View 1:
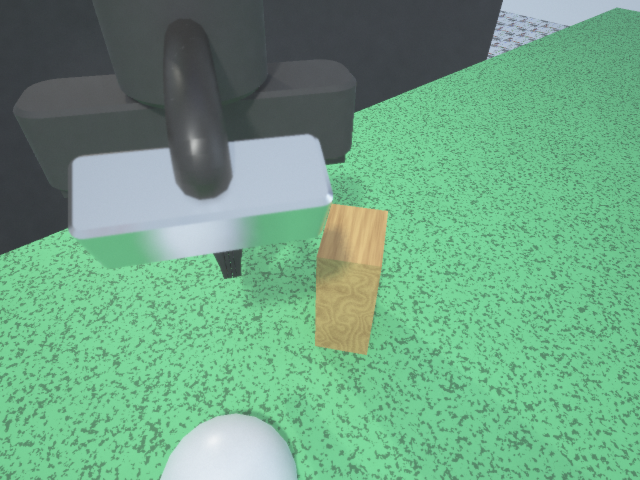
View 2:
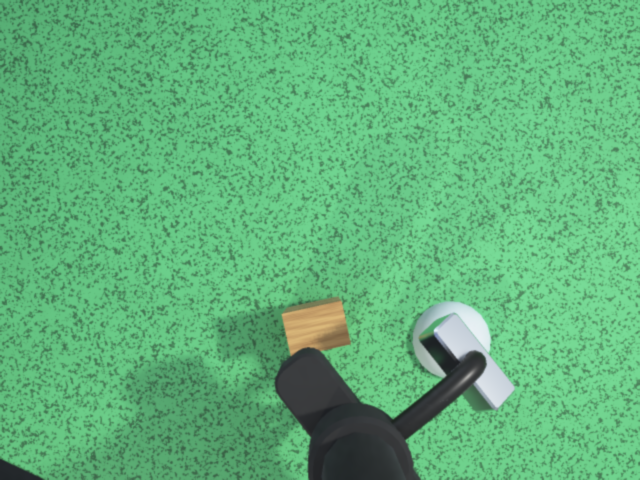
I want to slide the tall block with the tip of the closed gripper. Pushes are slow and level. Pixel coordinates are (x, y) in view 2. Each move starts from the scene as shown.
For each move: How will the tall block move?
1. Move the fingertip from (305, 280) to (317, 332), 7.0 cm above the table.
It starts to tip over.
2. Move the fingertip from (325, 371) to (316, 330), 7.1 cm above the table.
It starts to tip over.
